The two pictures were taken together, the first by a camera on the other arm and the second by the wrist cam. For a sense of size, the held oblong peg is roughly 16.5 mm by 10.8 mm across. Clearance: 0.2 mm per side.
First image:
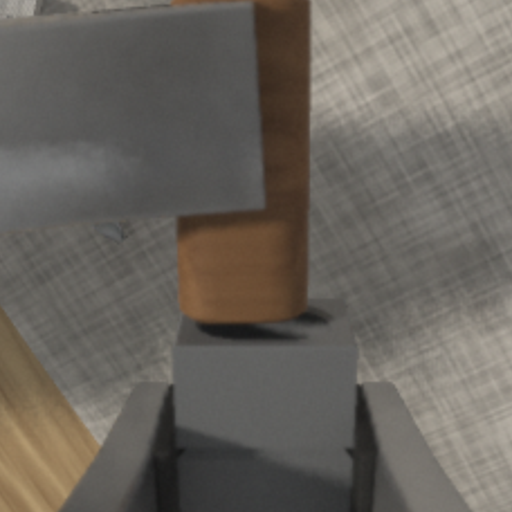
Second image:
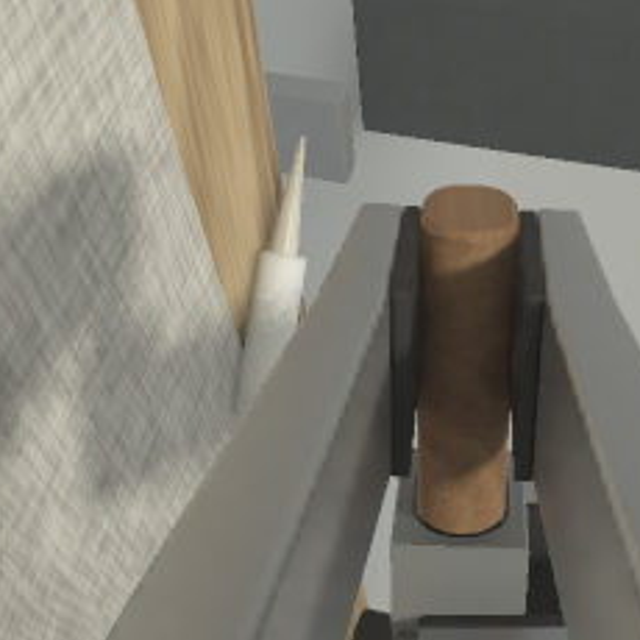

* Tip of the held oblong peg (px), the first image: x=243, y=310
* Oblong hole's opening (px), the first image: x=264, y=321
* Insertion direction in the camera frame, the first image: [0.00, 0.94, 0.35]
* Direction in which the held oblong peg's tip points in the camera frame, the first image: [0.00, 0.94, 0.35]
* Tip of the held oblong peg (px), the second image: x=461, y=498
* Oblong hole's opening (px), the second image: x=461, y=495
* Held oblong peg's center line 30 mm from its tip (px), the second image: x=467, y=285
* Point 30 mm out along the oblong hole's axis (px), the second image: x=467, y=286
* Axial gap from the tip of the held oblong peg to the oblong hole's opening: 1.5 mm
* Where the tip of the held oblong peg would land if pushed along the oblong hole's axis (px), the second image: x=460, y=507
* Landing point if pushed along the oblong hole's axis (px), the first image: x=243, y=321
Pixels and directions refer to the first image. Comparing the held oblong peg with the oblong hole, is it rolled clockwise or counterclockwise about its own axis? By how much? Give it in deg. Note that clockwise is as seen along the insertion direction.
0.0°
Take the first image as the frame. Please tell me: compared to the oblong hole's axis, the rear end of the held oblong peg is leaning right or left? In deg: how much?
Left, 0.1°
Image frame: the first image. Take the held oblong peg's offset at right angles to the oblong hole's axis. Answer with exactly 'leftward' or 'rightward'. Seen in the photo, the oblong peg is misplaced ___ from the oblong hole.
leftward
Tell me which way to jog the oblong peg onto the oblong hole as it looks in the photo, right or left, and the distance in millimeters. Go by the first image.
Right, 2.8 millimeters
